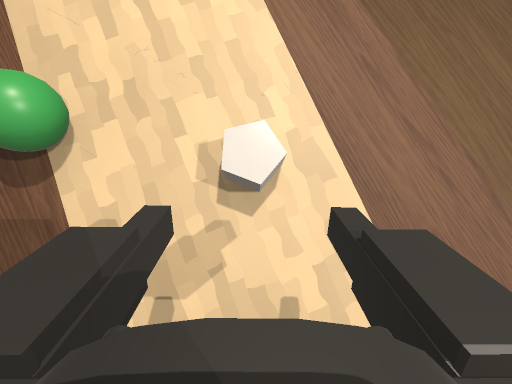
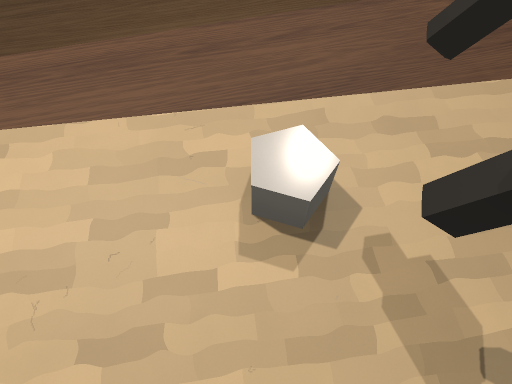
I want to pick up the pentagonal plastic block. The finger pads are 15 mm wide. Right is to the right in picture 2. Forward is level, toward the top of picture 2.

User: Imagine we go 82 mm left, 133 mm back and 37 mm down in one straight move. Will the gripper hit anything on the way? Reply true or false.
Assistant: false
